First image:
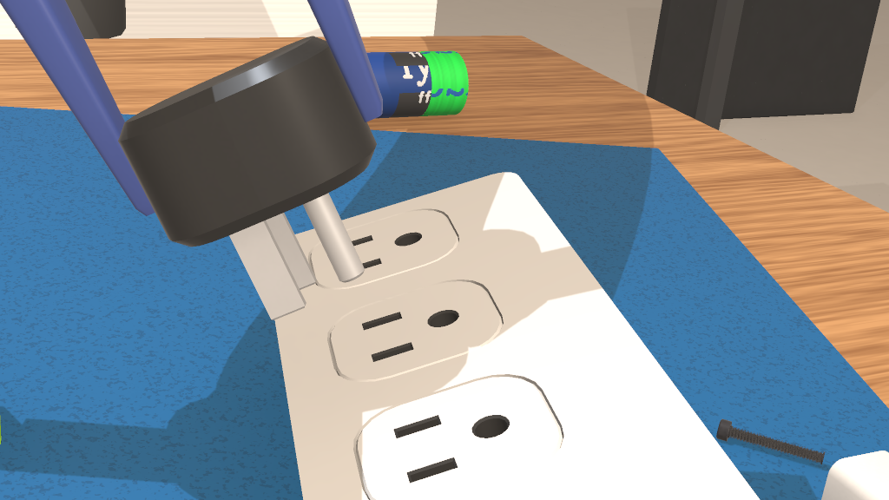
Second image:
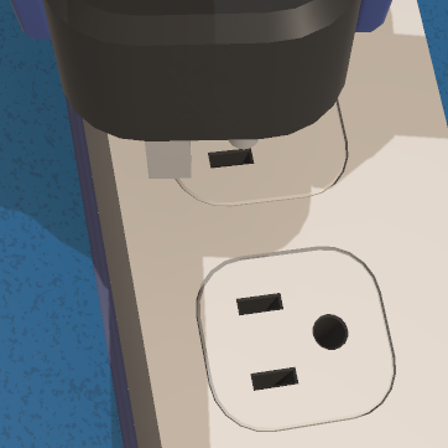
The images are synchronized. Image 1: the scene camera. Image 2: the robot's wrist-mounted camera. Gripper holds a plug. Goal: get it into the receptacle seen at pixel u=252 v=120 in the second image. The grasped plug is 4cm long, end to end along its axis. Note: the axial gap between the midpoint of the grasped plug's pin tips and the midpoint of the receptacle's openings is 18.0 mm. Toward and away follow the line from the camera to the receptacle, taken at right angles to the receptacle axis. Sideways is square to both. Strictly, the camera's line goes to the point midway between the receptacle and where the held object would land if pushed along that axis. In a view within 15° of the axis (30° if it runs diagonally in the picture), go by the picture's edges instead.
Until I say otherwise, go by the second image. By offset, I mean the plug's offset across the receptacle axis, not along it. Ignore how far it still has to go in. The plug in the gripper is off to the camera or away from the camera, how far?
To the camera, 15.9 mm.

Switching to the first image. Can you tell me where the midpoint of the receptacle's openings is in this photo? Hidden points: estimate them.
(413, 327)

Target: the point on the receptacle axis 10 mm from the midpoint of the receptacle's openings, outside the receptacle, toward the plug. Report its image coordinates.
(399, 281)

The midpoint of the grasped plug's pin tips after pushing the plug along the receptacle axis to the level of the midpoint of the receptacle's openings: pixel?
(350, 376)

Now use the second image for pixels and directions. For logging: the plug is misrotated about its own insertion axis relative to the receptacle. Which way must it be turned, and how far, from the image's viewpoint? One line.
counterclockwise 10 degrees

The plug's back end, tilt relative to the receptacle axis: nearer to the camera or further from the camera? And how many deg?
5° further

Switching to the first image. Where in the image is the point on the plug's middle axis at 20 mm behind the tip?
(271, 185)

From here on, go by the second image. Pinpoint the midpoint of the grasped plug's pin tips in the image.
(204, 138)

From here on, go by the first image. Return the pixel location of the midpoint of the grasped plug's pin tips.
(322, 289)

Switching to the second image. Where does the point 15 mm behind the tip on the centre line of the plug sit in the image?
(203, 74)

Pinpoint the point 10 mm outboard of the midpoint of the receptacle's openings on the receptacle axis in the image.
(266, 93)

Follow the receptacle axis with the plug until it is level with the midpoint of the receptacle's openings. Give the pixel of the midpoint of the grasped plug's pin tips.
(186, 184)

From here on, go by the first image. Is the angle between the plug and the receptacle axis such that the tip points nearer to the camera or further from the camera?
Nearer

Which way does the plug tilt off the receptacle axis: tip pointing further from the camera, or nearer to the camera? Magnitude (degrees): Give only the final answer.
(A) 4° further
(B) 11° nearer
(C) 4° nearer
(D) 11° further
B
